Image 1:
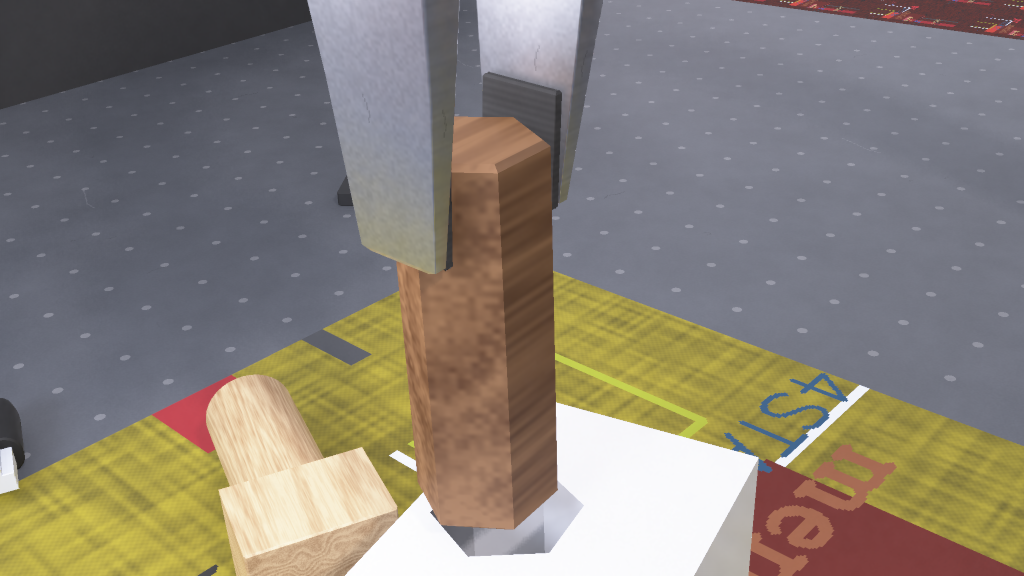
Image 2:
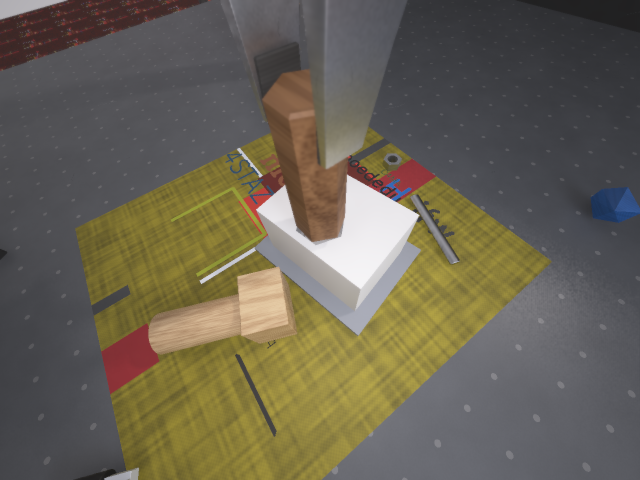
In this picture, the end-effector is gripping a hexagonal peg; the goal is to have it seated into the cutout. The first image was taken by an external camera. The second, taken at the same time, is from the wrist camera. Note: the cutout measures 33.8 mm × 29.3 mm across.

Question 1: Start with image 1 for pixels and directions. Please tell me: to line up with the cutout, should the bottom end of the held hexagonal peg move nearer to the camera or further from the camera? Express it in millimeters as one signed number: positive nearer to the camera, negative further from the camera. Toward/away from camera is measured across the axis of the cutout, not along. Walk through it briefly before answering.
Image 1: tip at [487, 490], cutout at [507, 508]
Image 2: tip at [320, 222], cutout at [320, 222]
Let g be the gap along the axis, d the offset away from image 1's camera, and s the offset to the right in image 1
s ≈ -4.0 mm
In image 1 it looks 4.1 mm out along the axis: 0.77 g + 0.64 d + 0.01 s = 4.1
In image 2 it looks 0.0 mm across the axis (right is positive): -0.97 d + 0.25 s = 0.0
Solving: g = 6.2 mm, d = -1.0 mm
=> -1.0
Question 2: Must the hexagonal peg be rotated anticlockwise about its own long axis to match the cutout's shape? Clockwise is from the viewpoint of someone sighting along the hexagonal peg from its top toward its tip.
yes
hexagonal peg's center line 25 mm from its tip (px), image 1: [481, 393]
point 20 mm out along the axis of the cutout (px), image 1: [503, 434]
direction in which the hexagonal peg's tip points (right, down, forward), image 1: [0.04, 0.88, 0.47]
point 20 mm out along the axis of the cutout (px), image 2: [318, 203]
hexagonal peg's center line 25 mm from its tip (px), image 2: [318, 196]
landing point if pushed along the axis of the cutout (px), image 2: [321, 227]
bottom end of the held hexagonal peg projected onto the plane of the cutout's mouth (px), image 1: [488, 513]
